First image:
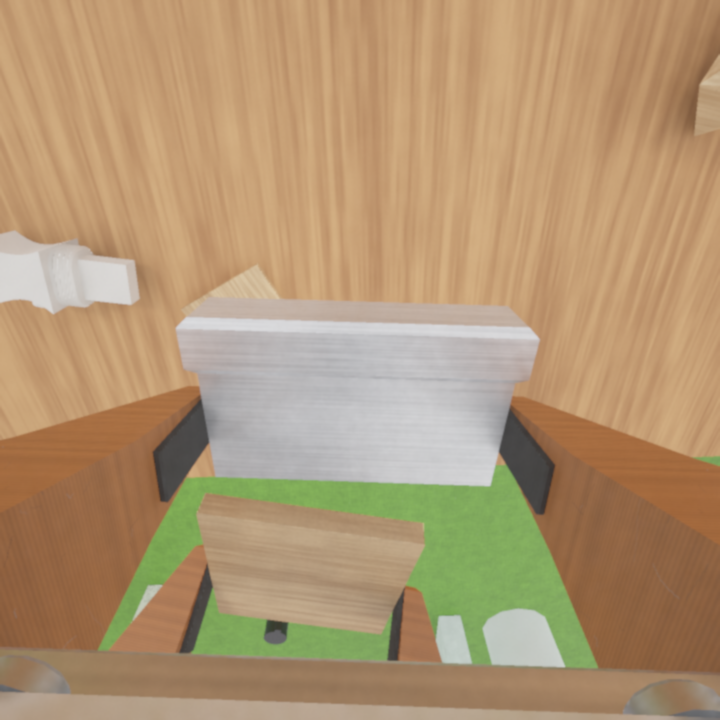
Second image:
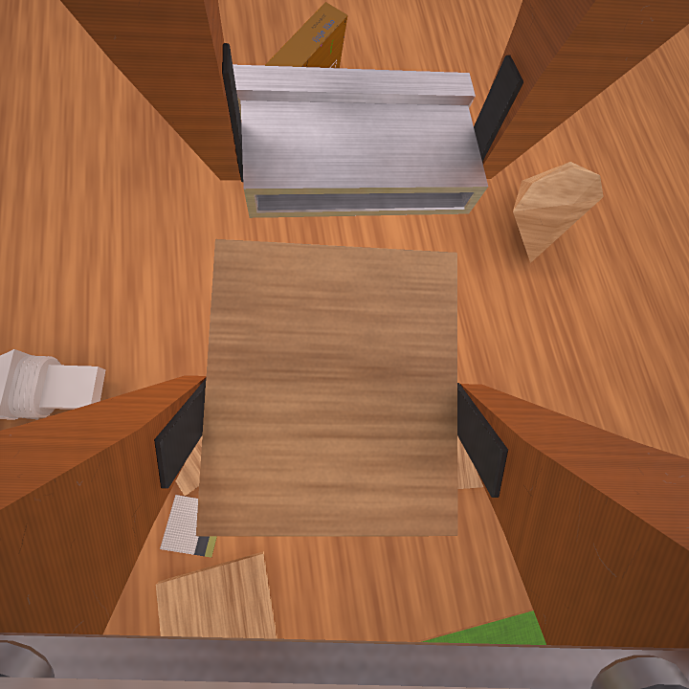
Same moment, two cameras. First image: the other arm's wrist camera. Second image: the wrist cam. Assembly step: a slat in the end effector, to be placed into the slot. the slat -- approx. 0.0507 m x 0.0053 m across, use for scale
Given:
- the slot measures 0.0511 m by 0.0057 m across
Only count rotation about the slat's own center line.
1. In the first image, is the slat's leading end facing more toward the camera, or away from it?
Toward
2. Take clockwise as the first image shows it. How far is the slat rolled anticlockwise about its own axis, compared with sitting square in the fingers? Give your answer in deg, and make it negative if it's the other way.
+3.6
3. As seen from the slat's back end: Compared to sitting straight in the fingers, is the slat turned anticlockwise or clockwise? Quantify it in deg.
Clockwise, 3.6°
